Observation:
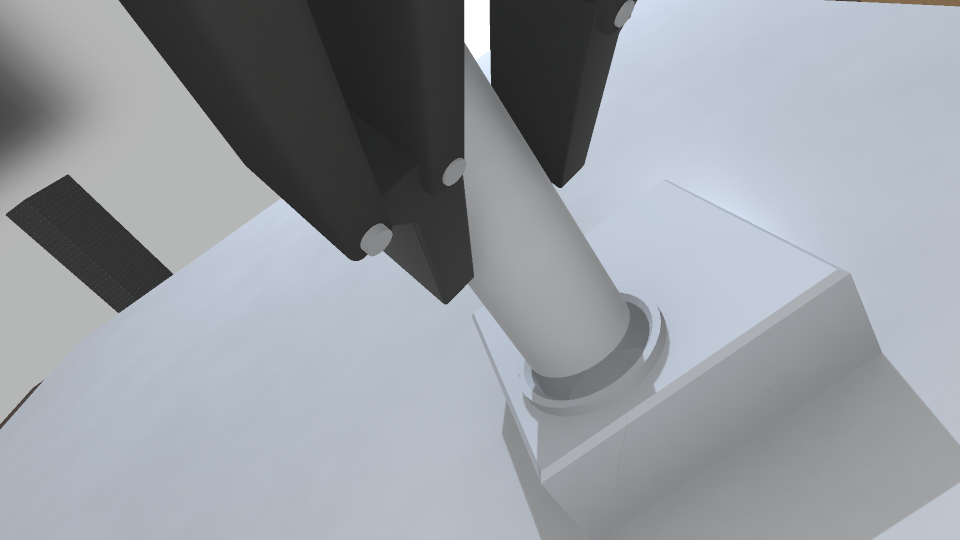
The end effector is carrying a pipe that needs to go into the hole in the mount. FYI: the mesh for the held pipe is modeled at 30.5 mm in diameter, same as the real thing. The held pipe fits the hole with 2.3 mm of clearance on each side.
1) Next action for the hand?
It's lined up and straight, so slide it straight in.
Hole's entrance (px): [585, 342]
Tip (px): [576, 333]
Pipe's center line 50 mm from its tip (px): [475, 186]
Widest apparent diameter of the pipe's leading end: 114 px
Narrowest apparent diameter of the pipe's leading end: 67 px
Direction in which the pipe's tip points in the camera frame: [0.54, 0.74, 0.41]
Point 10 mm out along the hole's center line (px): [566, 317]
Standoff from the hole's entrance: 3.2 mm
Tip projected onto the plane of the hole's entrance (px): [582, 341]
